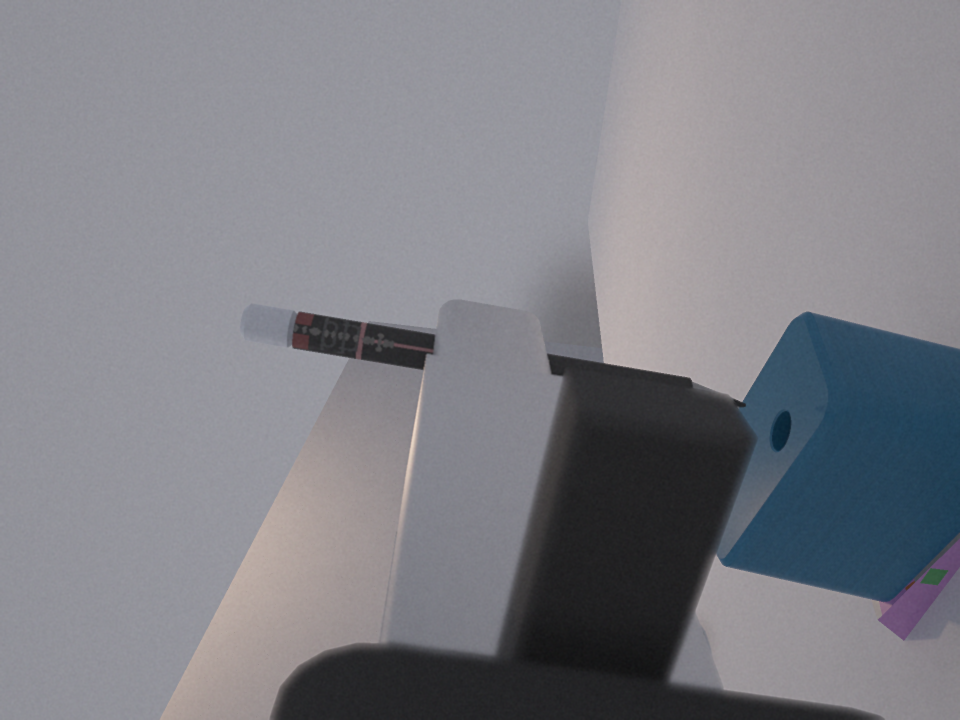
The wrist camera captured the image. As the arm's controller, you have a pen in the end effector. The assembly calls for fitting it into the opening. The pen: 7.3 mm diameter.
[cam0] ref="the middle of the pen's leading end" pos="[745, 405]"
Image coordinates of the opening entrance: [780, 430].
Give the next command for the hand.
Swing the pen's tail end 4° toward the top of the picture, pivoting on its leading end. Shift the pen 3 mm toward the bottom of the picture. Then push it straight in.
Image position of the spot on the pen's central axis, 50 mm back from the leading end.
[501, 364]
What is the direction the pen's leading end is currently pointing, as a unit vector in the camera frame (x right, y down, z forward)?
[0.98, 0.17, 0.08]
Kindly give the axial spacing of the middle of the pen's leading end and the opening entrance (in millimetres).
8 mm
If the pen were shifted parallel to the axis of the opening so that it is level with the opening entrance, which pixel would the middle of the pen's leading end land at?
[783, 414]
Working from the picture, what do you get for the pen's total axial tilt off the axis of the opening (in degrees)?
4°
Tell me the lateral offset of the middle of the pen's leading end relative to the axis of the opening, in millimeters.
3 mm
